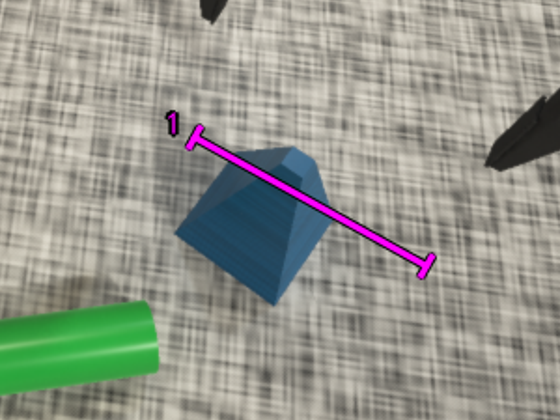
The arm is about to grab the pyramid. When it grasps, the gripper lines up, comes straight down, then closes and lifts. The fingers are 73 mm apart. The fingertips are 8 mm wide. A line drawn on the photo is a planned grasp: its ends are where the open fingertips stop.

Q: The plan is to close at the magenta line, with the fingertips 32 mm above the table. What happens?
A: It's held firmly, and lifts cleanly.
